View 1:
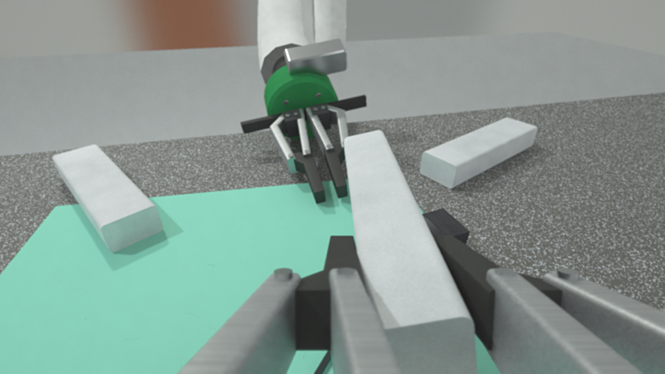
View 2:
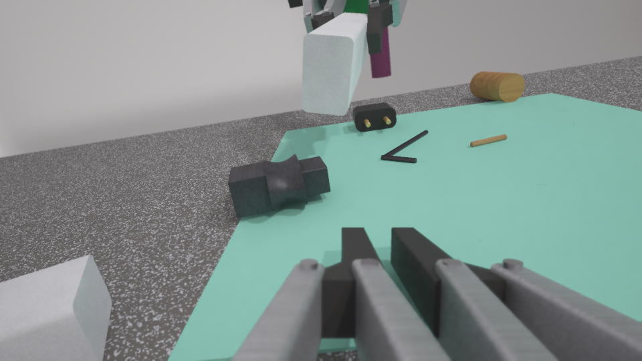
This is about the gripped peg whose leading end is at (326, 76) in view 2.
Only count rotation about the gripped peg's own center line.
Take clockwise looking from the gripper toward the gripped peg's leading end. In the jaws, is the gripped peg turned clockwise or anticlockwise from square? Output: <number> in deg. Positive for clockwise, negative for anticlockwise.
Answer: -13
